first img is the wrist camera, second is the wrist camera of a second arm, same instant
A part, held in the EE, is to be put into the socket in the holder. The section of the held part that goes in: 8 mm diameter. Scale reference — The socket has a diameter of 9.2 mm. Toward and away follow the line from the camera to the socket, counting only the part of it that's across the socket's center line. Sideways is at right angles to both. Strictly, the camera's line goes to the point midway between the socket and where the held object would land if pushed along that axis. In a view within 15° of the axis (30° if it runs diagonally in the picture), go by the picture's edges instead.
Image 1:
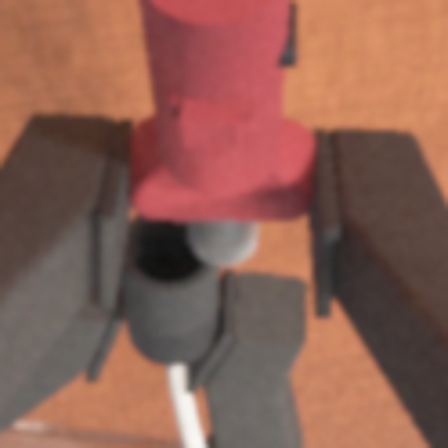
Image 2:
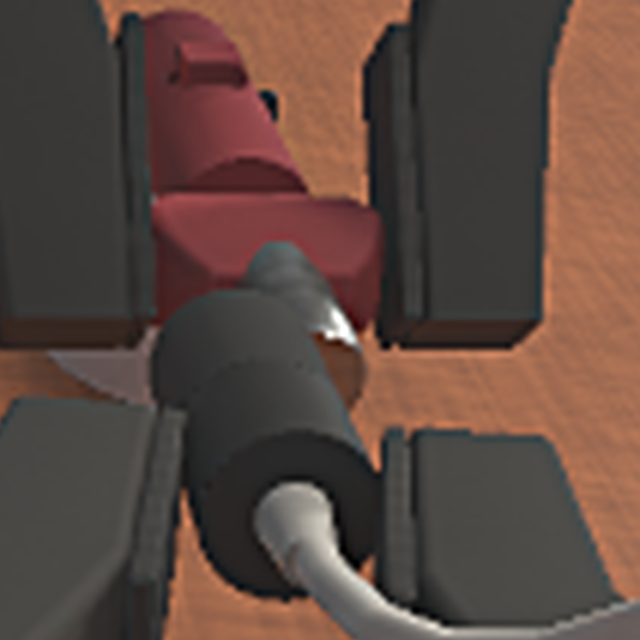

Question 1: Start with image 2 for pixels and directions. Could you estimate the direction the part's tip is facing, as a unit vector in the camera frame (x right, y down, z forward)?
[0.24, 0.55, -0.80]
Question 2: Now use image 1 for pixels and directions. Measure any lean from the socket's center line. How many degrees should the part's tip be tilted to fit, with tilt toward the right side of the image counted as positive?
-2°
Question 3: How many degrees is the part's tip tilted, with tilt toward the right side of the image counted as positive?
2°
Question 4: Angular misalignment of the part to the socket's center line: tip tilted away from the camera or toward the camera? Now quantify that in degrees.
5° away
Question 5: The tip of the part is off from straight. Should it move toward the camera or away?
toward
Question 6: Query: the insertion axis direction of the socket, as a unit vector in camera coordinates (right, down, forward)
[-0.04, 0.43, 0.90]
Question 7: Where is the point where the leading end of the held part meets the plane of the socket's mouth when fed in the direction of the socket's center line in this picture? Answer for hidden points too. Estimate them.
(224, 238)
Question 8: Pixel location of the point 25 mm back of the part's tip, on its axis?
(220, 145)
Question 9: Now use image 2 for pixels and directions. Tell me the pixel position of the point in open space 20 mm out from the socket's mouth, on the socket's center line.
(191, 265)
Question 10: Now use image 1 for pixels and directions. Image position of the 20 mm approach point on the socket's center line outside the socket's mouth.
(167, 165)
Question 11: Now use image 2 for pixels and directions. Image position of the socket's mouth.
(231, 366)
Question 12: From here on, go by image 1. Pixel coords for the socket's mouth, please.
(169, 247)
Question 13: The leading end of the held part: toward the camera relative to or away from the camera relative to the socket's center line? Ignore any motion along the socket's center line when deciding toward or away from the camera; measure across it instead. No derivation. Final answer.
Away
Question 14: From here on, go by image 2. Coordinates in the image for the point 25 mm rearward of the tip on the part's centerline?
(246, 232)
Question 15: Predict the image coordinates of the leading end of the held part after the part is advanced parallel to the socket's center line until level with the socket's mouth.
(316, 386)
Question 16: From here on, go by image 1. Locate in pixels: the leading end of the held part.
(224, 234)
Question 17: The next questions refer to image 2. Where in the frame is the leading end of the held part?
(314, 381)
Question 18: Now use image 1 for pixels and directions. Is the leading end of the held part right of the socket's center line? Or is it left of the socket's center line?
Right
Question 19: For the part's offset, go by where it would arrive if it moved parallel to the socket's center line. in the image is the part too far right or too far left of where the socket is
too far right
